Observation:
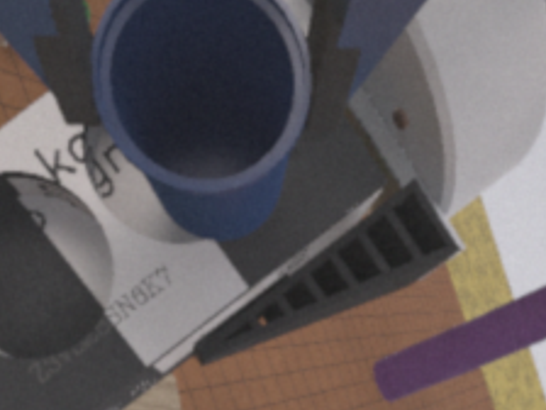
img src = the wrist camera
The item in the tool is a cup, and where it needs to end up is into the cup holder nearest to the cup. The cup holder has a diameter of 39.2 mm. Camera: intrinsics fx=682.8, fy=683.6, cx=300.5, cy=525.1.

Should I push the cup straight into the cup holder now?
No. Swing the cup's rear end 3.4° right, pivoting on its leading end. Move the cup 9.0 mm left and 5.8 mm to the far side. Then push it straight in.
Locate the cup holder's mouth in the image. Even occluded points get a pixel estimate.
[174, 149]
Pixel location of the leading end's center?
[217, 173]
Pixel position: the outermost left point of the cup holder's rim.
[82, 151]
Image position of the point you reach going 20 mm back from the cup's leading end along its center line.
[211, 133]
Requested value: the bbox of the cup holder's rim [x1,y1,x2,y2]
[81, 51, 263, 243]
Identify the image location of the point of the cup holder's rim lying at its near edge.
[182, 243]
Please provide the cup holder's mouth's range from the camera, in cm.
17.2 cm
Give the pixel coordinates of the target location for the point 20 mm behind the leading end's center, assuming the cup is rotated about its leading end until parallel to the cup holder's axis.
[217, 136]
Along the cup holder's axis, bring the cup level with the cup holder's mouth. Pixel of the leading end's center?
[217, 177]
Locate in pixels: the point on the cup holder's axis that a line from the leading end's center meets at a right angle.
[173, 145]
